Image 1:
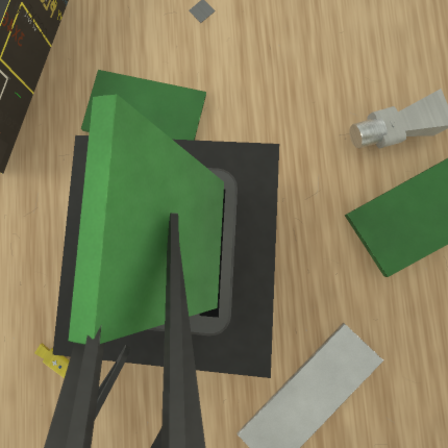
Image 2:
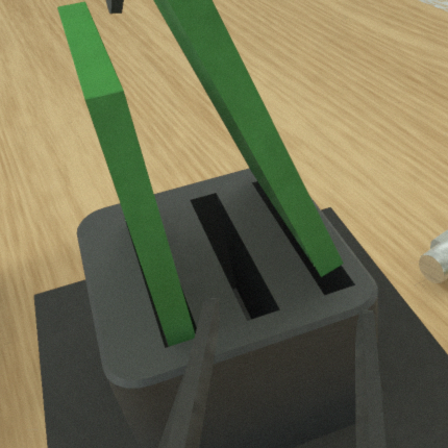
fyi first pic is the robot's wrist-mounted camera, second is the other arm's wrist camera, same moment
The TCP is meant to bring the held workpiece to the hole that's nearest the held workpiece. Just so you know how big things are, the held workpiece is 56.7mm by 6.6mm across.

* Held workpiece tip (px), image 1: (213, 243)
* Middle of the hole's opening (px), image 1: (212, 251)
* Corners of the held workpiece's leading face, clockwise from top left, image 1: (210, 182), (224, 182), (217, 307), (203, 306)
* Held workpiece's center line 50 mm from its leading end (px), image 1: (173, 233)
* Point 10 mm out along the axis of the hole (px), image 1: (213, 250)
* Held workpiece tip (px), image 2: (292, 213)
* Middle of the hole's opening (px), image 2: (297, 228)
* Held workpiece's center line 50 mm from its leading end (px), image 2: (208, 57)
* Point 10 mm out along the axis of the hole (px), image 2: (294, 198)
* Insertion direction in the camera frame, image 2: [0.08, 0.73, 0.68]
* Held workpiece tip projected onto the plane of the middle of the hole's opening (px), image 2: (293, 221)
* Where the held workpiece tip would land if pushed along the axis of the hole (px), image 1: (213, 243)
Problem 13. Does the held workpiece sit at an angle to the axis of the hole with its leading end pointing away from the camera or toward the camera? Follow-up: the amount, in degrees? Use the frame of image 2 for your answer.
Away, 6°
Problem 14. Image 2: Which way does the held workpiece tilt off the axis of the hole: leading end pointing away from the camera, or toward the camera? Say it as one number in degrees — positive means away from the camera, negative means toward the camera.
6
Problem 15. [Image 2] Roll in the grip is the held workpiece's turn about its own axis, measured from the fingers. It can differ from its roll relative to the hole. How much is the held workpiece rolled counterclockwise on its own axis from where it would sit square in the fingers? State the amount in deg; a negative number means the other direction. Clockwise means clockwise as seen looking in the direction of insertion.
0
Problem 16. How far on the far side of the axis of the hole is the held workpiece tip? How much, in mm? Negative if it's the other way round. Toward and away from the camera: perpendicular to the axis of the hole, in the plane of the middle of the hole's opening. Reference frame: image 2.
3.5
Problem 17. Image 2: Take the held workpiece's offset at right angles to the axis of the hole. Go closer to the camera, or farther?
Closer.
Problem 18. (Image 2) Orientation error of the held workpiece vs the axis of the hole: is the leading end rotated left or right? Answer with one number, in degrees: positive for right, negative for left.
17
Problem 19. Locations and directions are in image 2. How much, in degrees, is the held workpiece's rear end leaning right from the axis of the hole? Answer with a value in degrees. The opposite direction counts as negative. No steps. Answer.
-17
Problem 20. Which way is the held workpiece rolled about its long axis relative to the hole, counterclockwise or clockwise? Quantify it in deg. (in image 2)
0°
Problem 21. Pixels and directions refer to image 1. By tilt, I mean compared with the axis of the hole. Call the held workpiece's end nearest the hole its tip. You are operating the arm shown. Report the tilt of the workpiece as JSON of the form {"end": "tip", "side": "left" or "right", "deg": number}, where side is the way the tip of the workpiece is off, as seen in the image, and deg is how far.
{"end": "tip", "side": "right", "deg": 18}
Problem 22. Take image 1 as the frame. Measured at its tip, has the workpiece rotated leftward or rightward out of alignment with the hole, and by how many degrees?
Rightward, 18°
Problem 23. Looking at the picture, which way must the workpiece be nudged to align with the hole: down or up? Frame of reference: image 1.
Down
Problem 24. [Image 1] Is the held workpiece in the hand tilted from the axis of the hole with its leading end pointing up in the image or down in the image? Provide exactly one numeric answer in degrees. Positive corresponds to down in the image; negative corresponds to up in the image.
1
